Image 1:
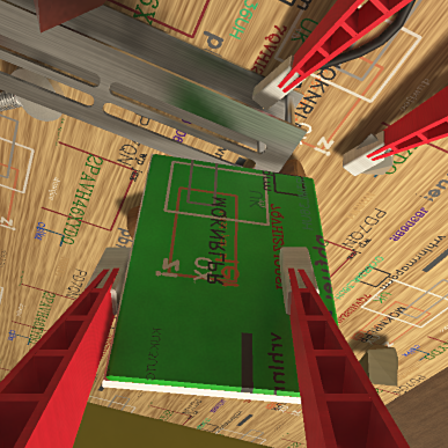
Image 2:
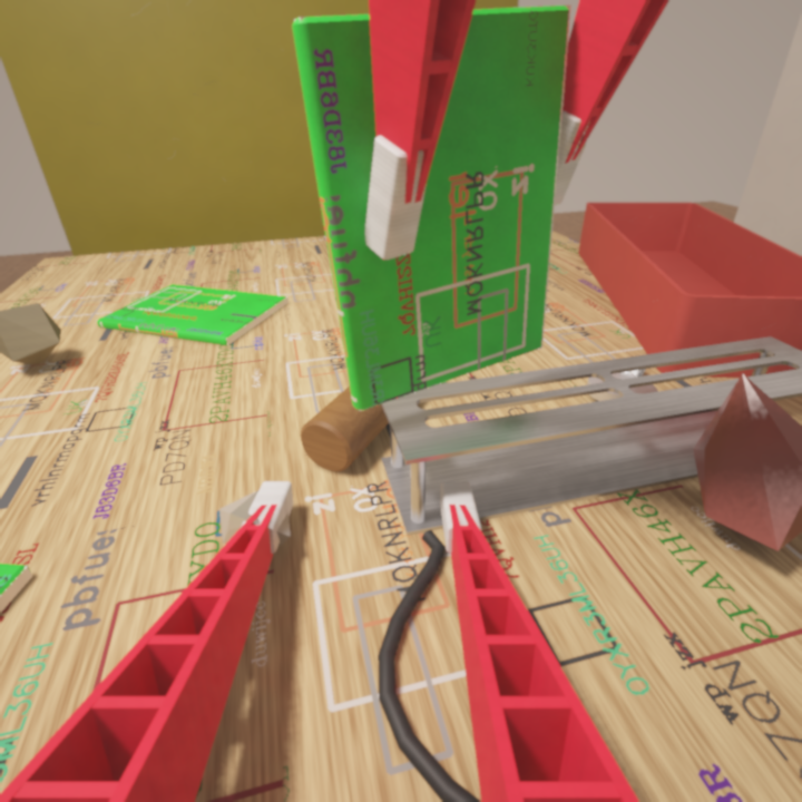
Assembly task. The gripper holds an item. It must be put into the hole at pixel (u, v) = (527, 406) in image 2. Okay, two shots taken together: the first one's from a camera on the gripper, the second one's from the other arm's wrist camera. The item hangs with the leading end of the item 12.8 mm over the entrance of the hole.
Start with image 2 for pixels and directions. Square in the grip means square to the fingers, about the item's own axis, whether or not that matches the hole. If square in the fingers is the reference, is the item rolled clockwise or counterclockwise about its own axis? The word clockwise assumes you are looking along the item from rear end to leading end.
clockwise

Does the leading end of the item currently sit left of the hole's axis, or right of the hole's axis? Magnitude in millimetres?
26.5 mm left

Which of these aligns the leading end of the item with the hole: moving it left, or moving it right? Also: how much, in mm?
26.5 mm right

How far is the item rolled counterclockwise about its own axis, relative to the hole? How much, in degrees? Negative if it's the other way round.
13.4

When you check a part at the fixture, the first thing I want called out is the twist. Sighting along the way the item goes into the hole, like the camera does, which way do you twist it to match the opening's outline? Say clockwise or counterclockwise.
clockwise

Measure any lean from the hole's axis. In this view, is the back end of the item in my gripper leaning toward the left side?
Yes

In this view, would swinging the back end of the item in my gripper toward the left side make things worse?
Yes

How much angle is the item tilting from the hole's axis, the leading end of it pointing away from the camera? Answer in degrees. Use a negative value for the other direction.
1.6

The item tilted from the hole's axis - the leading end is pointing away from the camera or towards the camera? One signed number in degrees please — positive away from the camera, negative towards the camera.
1.6
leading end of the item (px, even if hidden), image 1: [234, 169]
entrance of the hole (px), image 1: [190, 120]
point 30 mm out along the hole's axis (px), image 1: [180, 162]
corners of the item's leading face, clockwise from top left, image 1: [154, 153], [311, 178], [309, 184], [153, 161]
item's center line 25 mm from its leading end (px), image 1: [233, 210]
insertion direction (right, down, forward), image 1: [0.06, -0.65, 0.76]
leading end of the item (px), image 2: [453, 375]
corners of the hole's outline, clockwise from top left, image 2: [424, 416], [613, 387], [625, 396], [430, 428]
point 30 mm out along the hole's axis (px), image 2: [537, 329]
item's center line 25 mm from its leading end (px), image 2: [451, 307]
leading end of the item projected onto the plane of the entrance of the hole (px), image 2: [452, 406]
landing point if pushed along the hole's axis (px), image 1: [235, 152]

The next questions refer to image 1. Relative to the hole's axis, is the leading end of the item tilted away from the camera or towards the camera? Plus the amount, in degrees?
0.9° towards

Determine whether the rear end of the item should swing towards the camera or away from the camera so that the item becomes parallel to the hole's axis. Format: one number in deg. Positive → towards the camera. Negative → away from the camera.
0.9

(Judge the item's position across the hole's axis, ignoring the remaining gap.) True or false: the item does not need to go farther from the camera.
True

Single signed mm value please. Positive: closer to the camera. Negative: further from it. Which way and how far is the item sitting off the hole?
-13.9
